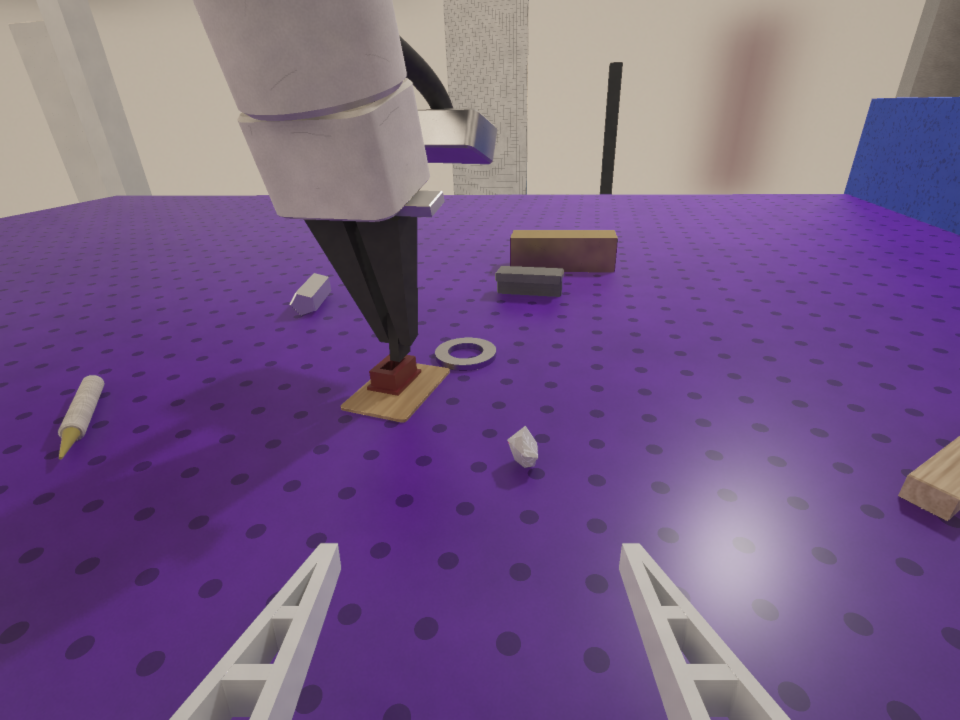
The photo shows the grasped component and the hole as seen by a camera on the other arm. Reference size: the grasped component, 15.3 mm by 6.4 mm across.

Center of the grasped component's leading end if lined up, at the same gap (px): x=392, y=357
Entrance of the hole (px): x=392, y=363
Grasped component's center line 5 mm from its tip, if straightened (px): x=399, y=348
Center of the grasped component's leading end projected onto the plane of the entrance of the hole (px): x=401, y=361
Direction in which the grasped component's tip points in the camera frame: [-0.02, 0.88, 0.48]
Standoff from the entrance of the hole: 4.1 mm
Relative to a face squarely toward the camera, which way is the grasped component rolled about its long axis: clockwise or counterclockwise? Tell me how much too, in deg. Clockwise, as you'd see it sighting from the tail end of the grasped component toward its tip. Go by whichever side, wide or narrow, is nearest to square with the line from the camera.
Clockwise, 29.2 deg
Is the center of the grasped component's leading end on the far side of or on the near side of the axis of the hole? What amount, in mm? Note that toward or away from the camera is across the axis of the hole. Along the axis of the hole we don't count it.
Far side, 1.1 mm
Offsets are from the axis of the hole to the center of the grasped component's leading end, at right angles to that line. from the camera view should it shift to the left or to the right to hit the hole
to the left
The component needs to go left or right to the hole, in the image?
Left
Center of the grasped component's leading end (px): x=400, y=355
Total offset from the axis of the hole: 5.4 mm
